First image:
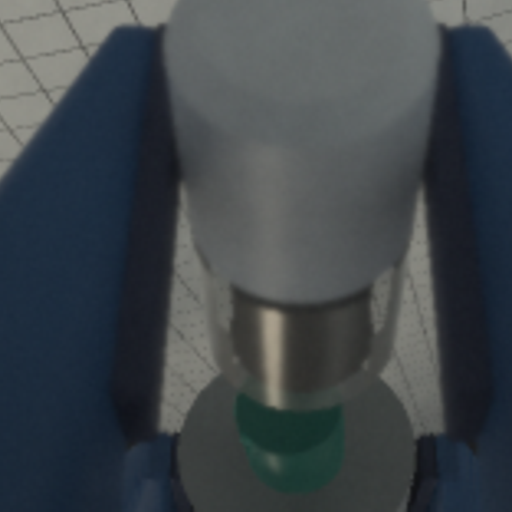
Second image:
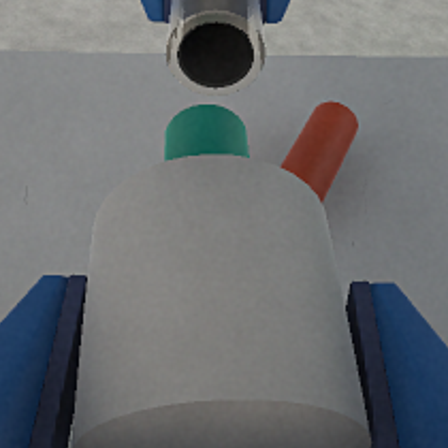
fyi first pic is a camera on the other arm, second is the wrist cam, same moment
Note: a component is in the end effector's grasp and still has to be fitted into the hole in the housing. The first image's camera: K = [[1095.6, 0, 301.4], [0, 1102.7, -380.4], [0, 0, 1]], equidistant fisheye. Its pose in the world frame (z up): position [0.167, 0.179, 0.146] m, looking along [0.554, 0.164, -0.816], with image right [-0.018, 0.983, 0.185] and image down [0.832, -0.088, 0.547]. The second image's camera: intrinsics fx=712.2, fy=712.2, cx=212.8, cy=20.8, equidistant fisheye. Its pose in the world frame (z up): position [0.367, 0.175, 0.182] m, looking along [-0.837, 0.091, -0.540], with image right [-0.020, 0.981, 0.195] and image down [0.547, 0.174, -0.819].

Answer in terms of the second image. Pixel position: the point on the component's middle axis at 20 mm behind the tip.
(210, 238)

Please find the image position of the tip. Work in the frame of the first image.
(287, 406)

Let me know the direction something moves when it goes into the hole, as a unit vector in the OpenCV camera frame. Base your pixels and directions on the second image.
[0.00, -0.47, 0.88]

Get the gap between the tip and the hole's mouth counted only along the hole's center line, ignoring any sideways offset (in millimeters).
21.9

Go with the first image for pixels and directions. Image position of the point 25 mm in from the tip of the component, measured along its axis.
(298, 459)

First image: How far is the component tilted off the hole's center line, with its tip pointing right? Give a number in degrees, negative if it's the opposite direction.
-2

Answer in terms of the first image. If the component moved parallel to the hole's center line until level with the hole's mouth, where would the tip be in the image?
(285, 326)

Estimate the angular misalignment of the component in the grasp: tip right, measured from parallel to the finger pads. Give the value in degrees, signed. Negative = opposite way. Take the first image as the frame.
-4

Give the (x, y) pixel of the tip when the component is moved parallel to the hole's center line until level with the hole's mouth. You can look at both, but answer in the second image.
(207, 57)

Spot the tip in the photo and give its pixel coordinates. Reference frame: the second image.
(205, 134)

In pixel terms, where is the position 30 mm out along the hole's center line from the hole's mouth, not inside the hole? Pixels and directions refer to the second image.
(216, 167)

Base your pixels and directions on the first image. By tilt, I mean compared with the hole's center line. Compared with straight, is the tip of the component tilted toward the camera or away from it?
The tip is tilted 4° toward the camera.

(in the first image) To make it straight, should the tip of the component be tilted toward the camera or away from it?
The tip should be tilted 4° away from the camera.

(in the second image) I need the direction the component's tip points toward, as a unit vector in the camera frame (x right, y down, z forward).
[-0.04, -0.53, 0.85]

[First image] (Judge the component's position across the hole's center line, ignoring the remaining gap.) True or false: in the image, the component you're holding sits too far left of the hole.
True

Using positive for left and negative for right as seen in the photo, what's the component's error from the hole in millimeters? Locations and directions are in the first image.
+1.5 mm

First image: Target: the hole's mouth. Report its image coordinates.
(301, 329)

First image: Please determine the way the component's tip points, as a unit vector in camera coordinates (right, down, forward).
[-0.04, -0.85, -0.53]

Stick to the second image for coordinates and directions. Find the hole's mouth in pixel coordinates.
(215, 55)
